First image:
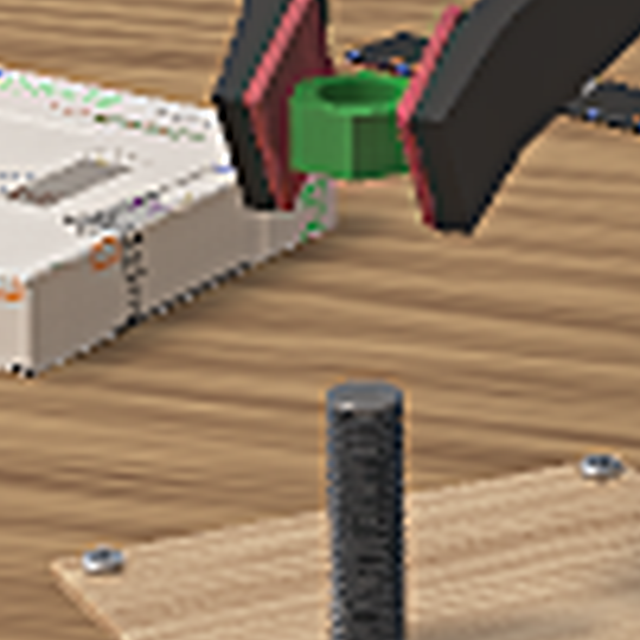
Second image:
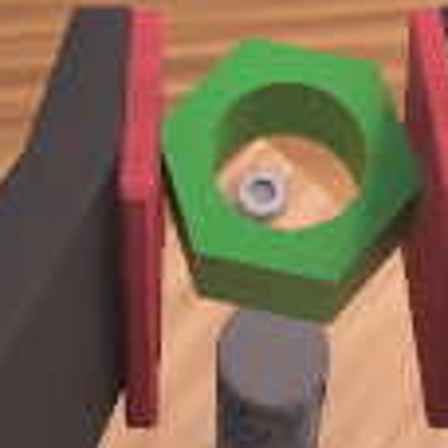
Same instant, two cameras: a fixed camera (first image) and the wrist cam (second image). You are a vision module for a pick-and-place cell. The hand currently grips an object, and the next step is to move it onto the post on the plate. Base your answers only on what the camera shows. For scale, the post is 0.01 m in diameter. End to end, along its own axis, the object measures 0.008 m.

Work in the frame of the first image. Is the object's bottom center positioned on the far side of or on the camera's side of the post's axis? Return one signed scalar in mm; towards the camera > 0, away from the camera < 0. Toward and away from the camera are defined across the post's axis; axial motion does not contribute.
0.0
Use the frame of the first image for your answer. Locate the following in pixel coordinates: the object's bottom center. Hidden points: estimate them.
(360, 159)
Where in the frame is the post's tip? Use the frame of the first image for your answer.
(364, 393)
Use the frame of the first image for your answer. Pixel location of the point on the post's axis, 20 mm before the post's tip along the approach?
(361, 242)
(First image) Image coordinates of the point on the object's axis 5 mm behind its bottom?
(360, 120)
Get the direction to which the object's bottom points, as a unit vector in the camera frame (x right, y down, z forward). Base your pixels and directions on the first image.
[0.05, 0.95, 0.32]
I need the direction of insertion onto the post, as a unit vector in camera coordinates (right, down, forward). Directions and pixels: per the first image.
[0.05, 0.94, 0.32]
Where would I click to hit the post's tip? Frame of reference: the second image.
(273, 350)
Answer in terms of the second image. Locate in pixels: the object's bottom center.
(285, 203)
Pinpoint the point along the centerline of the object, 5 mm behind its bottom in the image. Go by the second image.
(287, 175)
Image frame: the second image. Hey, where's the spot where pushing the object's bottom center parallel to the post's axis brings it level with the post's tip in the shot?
(273, 350)
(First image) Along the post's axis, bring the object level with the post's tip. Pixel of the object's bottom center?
(364, 393)
